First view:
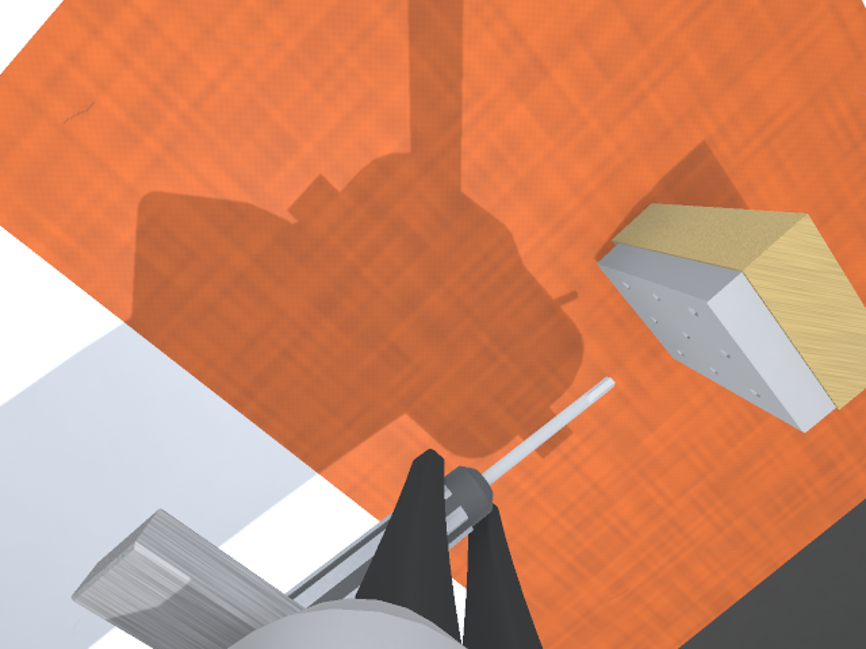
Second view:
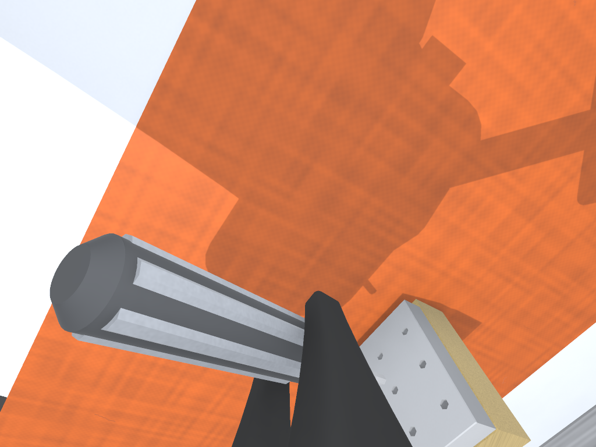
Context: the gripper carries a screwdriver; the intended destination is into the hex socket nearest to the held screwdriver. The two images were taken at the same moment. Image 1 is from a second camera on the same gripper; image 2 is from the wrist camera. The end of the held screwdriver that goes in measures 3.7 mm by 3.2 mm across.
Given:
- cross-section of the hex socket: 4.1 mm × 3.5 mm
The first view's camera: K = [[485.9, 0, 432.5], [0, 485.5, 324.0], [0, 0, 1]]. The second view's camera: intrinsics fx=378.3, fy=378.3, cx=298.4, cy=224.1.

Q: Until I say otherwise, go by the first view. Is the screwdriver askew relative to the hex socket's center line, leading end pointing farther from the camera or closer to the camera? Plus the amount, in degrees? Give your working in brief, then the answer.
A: If it were straight, the screwdriver would be seen about 85° from end-on
It's seen about 60° from end-on
Its rear end leans 85 - 60 = 25° closer to the camera, so its leading end points farther from the camera
Final answer: Farther, 25 degrees
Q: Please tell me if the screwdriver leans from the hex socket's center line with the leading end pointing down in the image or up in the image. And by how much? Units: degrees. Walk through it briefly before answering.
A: Leading end at [610, 381]
50 mm back along its center line: [485, 479]
If it were straight, that would be at [491, 486]
The difference has a component of 7.7 px up in the image
At about 3.54 px/mm, that's 7.7 / 3.54 = 2.2 mm
Its rear end leans asin(2.2 / 50) = 3° that way, so its leading end points down in the image
Final answer: Down, 3 degrees
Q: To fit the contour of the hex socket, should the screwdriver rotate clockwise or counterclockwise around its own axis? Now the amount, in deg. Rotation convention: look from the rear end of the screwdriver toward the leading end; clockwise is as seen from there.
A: Hard to tell from this view: probably between 22 degrees clockwise and 7 degrees counterclockwise. A closer look or another angle would help.
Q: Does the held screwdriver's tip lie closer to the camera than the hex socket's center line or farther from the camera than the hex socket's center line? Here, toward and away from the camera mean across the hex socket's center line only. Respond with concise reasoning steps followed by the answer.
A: The first view: leading end at [610, 381], hex socket at [693, 311]
The second view: leading end at [381, 380], hex socket at [444, 404]
Let g be the gap along the axis, d the offset away from the first view's camera, and s the offset downward in the first view
s ≈ -0.5 mm
In the first view it looks 30.7 mm out along the axis: 0.96 g + 0.27 d = 30.7
In the second view it looks 22.0 mm out along the axis: 0.62 g + 0.78 d + 0.09 s = 22.0
Solving: g = 30.9 mm, d = 3.7 mm
Final answer: Farther
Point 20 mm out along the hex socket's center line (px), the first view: [640, 357]
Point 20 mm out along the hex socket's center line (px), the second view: [408, 392]
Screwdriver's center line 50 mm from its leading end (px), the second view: [315, 357]
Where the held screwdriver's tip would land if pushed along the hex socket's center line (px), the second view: [437, 399]
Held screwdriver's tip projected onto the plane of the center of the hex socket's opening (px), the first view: [689, 312]
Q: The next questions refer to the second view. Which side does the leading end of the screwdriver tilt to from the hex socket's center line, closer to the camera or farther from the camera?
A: Farther
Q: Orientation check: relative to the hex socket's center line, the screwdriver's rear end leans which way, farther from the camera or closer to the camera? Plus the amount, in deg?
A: Closer, 26 degrees
